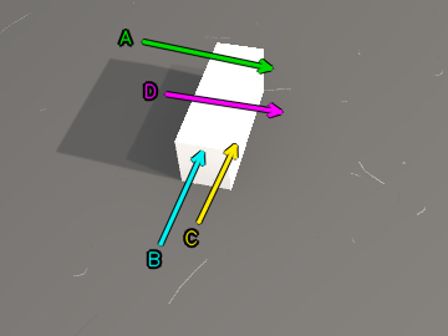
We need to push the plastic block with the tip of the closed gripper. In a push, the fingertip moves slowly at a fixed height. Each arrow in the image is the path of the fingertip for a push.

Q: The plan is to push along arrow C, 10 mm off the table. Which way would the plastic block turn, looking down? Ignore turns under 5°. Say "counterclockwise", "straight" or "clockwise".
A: counterclockwise
